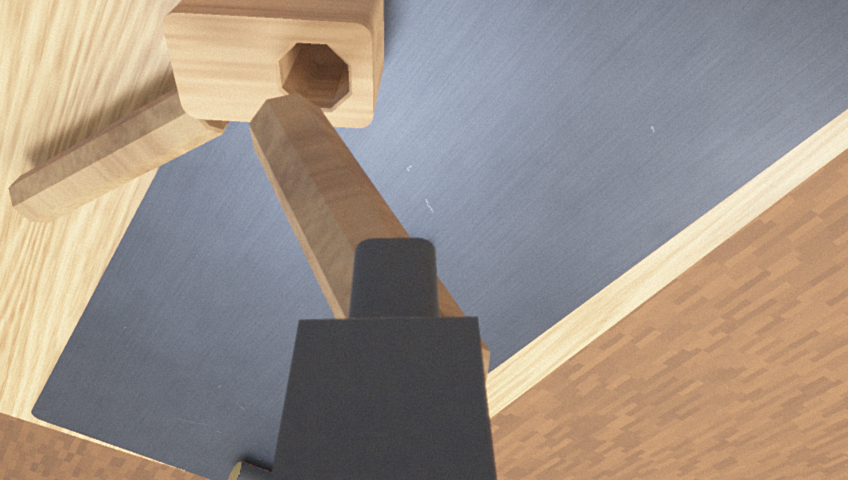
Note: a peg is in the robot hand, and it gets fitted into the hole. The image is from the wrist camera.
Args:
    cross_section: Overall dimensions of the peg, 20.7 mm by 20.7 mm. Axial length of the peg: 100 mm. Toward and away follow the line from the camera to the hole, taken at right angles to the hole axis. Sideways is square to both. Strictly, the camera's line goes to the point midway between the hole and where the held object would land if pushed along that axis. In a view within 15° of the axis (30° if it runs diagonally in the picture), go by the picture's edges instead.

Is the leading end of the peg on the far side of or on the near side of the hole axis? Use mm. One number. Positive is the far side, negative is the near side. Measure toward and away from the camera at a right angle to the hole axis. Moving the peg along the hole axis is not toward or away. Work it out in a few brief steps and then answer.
Tip at (286, 126), hole at (314, 78)
Gap along the axis ≈ 21.6 mm
Pushed straight in, it lands at (300, 91)
Its miss has a component of 18.1 px to the far side
Scale that way ≈ 2.82 px/mm
Offset = 18.1 / 2.82 = 6.4 mm
Answer: 6.4

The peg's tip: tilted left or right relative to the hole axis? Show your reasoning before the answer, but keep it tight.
Tip at (286, 126)
50 mm back along its center line: (345, 227)
If it were straight, that would be at (239, 239)
The difference has a component of 92.9 px right
At about 4.43 px/mm, that's 92.9 / 4.43 = 21.0 mm
Its tail end leans asin(21.0 / 50) = 25° that way, so its tip points left
Answer: Left
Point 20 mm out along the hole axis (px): (301, 109)
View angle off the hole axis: 29°
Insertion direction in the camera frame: [0.04, -0.65, 0.76]
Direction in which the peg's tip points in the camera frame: [-0.43, -0.59, 0.68]
